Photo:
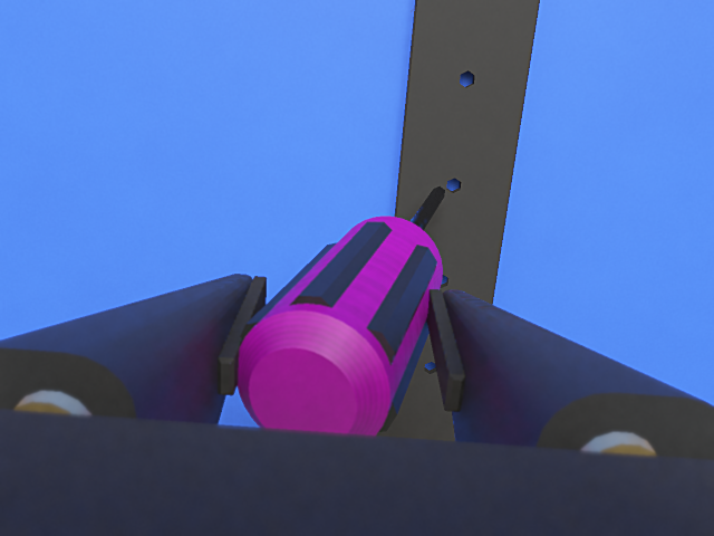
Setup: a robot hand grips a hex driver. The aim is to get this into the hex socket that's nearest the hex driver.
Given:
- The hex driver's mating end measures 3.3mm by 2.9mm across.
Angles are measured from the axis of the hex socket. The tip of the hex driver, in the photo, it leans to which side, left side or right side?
right
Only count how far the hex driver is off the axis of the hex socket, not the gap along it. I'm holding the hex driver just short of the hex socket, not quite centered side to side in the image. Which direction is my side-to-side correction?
Rightward.
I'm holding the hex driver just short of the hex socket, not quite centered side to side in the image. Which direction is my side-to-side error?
Leftward.
